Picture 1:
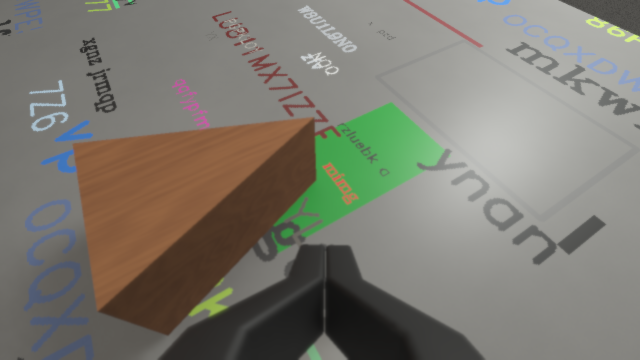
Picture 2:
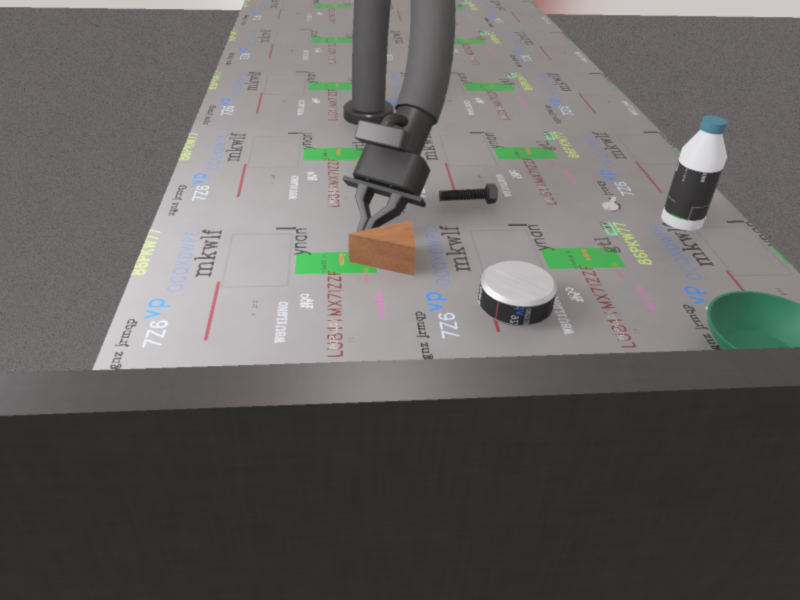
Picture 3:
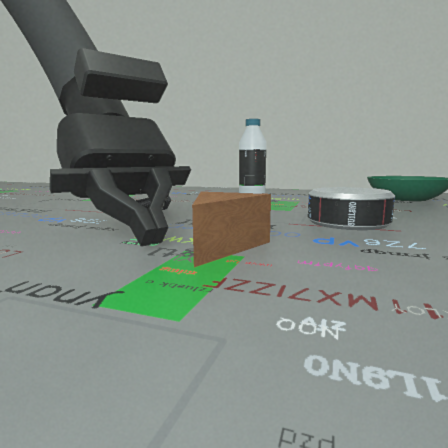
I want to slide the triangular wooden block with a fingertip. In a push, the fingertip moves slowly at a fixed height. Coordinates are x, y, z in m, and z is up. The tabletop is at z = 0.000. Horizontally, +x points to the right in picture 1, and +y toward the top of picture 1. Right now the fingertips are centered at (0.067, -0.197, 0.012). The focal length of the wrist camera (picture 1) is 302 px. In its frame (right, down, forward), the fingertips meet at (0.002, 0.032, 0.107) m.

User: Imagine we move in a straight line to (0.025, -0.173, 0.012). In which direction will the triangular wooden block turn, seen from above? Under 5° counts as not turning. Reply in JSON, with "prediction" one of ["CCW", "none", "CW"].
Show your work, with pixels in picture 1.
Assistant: The push goes from (325, 270) to (219, 211).
In picture 1, it goes mostly left.
The center of mass is at (194, 207). Projected to the push's height, it's at (201, 217).
The push's line passes above the center of mass.
Pushing left, above the center of mass, turns it counterclockwise.
Answer: {"prediction": "CCW"}

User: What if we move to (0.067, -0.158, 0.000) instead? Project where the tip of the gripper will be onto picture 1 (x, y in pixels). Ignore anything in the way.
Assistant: (324, 195)

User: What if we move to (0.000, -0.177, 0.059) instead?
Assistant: (72, 140)

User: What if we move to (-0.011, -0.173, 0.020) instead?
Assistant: (119, 201)

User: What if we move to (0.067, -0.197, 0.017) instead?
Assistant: (325, 266)
